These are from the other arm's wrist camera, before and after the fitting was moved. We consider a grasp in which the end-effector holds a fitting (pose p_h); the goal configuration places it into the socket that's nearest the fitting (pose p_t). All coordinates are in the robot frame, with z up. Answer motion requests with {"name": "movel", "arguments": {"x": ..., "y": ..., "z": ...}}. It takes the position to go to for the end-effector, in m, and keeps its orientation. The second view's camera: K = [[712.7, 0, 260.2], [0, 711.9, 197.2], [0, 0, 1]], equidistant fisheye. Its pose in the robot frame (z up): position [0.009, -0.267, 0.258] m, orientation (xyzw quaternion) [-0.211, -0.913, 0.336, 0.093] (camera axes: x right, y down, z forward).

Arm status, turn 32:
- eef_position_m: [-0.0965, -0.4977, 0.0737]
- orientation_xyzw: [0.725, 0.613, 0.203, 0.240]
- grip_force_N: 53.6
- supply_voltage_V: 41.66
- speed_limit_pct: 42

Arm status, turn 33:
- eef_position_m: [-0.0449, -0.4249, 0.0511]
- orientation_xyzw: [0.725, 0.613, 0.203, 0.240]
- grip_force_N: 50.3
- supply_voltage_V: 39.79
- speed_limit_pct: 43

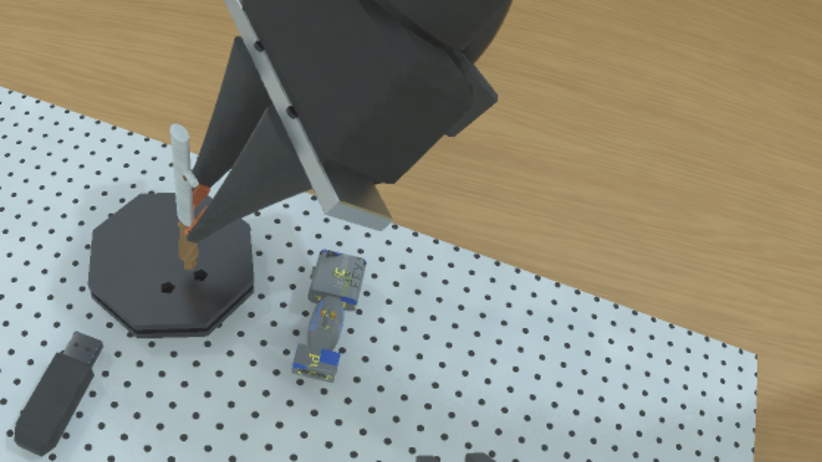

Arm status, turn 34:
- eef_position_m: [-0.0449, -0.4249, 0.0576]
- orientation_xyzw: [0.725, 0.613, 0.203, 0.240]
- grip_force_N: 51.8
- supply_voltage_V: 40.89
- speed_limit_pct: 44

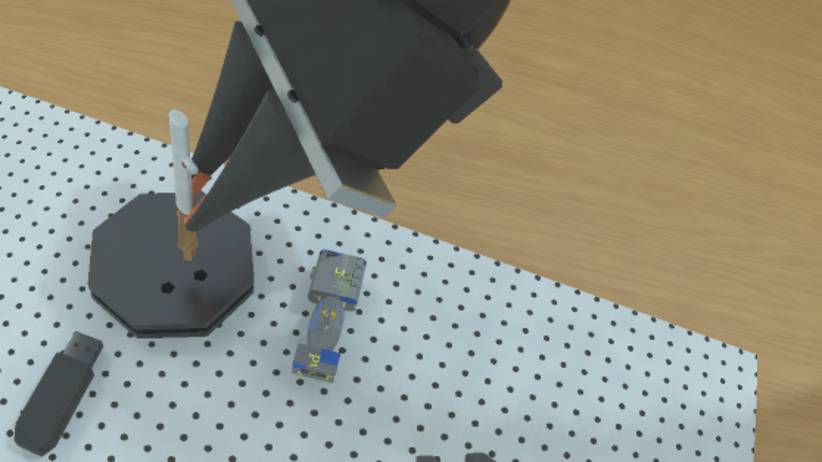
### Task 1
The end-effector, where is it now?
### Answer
[-0.0449, -0.4249, 0.0576]
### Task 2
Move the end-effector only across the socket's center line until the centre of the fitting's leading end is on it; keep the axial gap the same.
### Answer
{"name": "movel", "arguments": {"x": -0.0482, "y": -0.4225, "z": 0.0576}}
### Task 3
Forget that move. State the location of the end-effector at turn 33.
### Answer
[-0.0449, -0.4249, 0.0511]
